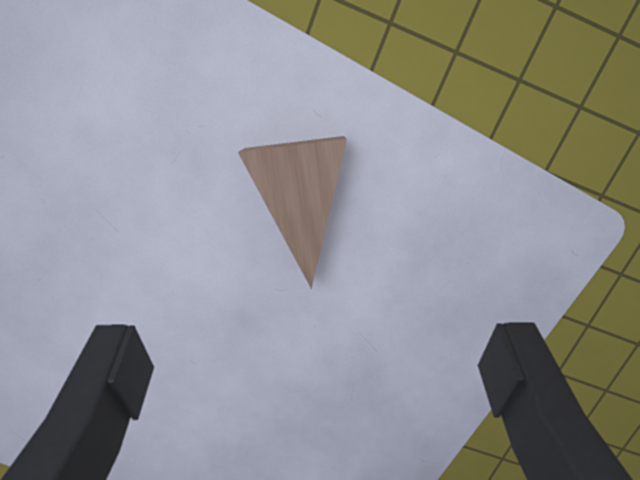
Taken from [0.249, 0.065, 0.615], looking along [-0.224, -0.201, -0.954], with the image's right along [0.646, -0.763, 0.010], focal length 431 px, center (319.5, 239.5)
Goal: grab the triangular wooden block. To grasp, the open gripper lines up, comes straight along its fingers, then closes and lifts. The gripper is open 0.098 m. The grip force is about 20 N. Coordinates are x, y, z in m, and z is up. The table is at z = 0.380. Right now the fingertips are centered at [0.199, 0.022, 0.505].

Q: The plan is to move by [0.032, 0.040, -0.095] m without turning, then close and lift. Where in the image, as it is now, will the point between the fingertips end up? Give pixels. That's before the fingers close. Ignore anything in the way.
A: [294, 139]

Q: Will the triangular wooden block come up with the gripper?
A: No

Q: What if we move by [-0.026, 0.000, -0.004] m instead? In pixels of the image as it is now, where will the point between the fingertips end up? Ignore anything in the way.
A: [262, 395]

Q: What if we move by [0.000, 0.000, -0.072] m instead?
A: [316, 259]
